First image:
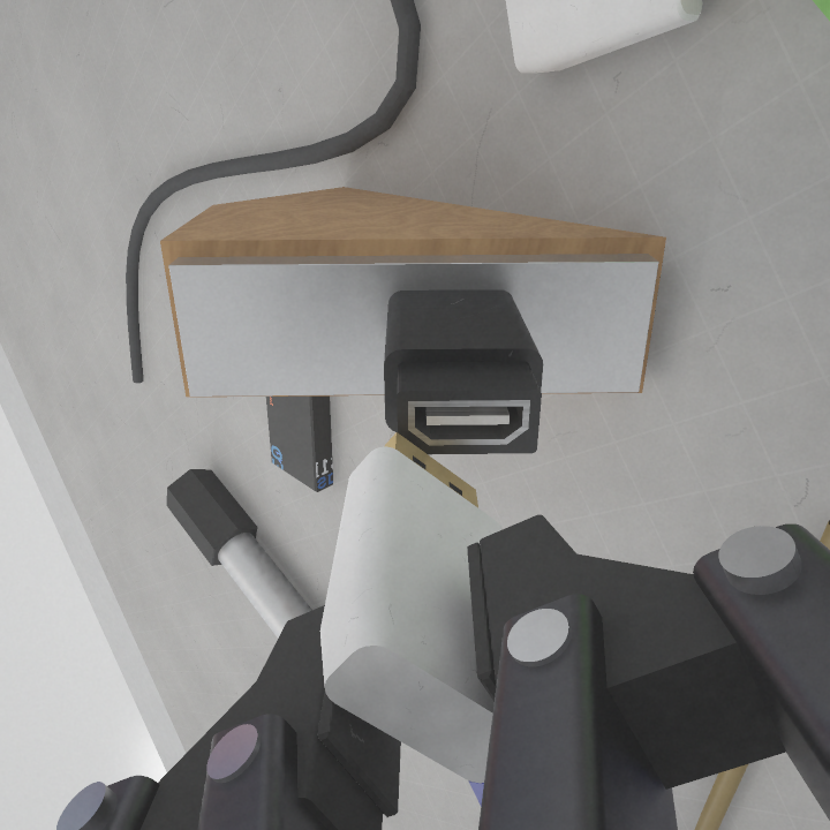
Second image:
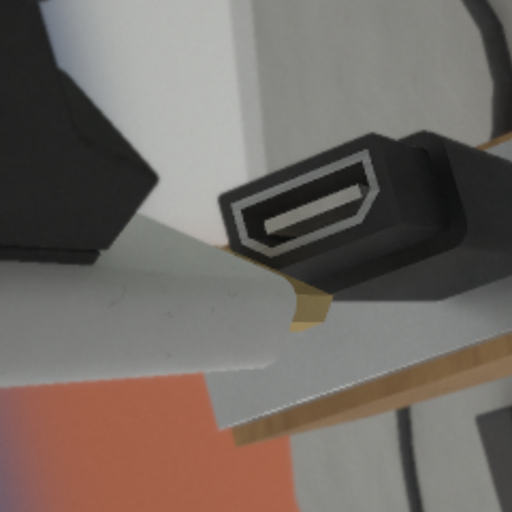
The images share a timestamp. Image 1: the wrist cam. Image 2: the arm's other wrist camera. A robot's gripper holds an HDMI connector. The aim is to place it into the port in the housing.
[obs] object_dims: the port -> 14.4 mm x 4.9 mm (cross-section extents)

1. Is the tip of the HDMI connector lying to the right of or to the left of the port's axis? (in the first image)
Left
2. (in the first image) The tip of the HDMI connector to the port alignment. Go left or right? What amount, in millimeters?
6.4 mm right
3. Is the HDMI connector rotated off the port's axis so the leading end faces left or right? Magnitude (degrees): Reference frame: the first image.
1° right
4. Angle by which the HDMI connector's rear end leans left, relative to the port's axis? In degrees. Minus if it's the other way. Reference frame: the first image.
1
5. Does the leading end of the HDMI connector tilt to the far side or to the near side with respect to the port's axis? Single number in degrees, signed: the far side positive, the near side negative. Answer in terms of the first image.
2
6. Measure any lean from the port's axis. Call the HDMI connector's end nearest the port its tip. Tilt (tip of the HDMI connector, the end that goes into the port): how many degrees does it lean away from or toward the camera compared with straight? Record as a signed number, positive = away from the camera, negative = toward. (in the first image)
2°
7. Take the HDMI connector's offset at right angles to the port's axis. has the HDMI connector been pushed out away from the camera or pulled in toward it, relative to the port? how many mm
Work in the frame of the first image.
pushed out away from the camera, 6.2 mm
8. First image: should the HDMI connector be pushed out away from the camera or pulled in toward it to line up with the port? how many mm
pulled in toward the camera, 6.2 mm
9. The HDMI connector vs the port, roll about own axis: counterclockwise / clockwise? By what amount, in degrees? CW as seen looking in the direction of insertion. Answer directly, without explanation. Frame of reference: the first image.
39° clockwise
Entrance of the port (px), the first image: (468, 423)
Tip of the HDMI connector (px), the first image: (426, 471)
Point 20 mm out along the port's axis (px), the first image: (483, 506)
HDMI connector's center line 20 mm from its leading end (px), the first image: (427, 560)
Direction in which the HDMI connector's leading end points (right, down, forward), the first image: [0.01, -0.41, 0.91]
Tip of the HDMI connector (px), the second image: (270, 291)
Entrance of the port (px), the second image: (307, 208)
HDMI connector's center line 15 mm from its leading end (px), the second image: (144, 286)
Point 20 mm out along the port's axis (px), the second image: (144, 183)
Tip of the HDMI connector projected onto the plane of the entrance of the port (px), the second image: (277, 292)
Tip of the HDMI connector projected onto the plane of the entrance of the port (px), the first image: (426, 467)
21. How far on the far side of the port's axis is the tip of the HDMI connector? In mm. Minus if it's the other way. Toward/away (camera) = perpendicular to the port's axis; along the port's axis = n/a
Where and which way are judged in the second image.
2.5
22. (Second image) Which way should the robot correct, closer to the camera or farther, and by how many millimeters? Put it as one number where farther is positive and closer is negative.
-2.5 mm
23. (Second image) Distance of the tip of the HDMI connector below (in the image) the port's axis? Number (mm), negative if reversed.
8.5
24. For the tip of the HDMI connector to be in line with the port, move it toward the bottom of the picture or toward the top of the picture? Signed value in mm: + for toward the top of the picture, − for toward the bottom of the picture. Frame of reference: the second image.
8.5
